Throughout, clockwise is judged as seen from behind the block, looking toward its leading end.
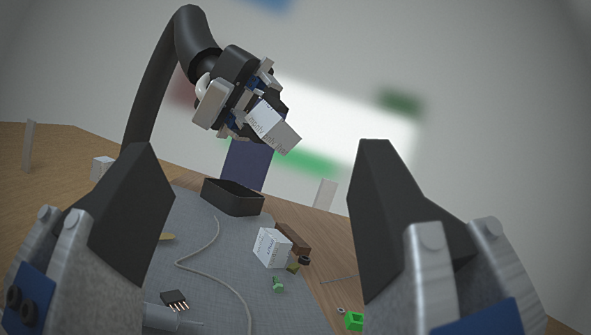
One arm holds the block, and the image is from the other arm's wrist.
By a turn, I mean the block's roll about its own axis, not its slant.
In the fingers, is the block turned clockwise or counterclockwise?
Counterclockwise
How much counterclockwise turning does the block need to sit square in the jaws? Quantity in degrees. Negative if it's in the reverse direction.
-16
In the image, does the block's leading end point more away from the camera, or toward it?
Toward
